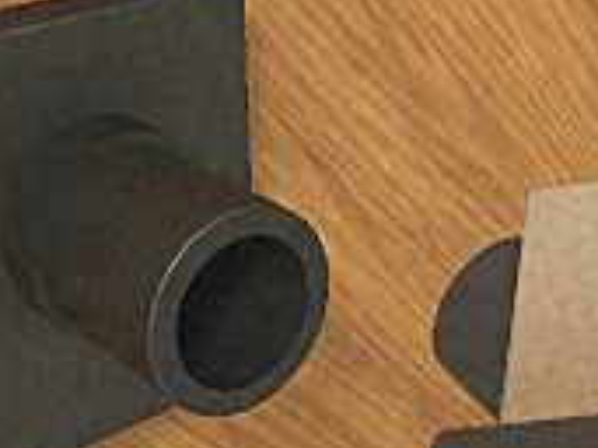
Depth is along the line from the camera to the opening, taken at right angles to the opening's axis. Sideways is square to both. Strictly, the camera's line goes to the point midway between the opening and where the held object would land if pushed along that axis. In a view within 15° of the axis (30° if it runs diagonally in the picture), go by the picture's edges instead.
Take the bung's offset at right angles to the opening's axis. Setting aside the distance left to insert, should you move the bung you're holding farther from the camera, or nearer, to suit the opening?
Nearer

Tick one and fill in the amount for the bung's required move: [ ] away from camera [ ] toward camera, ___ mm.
Toward camera, 5.6 mm

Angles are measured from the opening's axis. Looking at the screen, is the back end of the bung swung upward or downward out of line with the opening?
downward

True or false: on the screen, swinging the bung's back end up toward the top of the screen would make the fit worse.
False

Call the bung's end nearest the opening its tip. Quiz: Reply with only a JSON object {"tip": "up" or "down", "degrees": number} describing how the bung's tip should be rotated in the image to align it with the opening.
{"tip": "down", "degrees": 8}

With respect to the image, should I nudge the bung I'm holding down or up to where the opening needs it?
down

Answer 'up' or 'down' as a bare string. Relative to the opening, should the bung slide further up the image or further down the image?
down

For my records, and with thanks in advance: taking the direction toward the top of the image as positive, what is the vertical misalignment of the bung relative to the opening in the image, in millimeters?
+18.7 mm
